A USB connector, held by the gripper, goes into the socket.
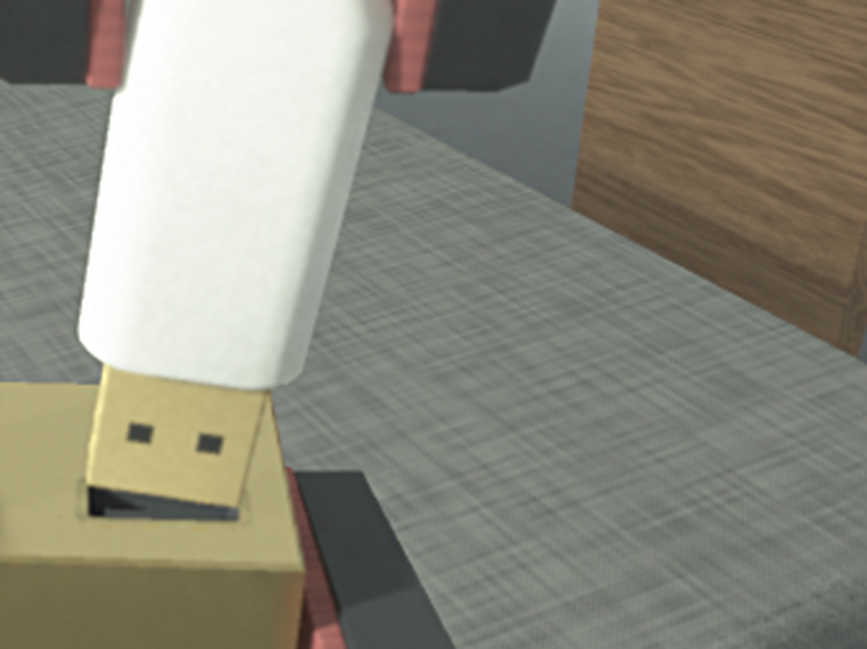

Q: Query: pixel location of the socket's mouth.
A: (162,502)
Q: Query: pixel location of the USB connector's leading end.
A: (163,480)
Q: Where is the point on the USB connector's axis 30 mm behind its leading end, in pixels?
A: (236,126)
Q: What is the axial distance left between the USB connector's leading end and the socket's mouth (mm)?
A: 6 mm
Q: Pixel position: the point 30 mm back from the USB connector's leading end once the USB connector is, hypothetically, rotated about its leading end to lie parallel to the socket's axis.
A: (184,116)
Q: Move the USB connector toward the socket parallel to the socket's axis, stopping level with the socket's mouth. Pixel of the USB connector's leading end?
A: (159,543)
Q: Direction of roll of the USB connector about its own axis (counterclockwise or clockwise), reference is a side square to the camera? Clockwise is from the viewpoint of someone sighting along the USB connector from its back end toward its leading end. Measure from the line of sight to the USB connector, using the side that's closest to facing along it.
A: counterclockwise
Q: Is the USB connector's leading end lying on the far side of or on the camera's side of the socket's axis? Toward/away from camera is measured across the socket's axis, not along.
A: camera's side
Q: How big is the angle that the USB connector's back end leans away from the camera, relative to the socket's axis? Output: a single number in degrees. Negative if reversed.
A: -2
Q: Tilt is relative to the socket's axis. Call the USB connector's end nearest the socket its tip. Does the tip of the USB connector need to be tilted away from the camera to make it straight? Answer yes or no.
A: no
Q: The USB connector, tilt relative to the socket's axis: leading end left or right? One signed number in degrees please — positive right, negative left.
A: -7
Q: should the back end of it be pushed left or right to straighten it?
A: left
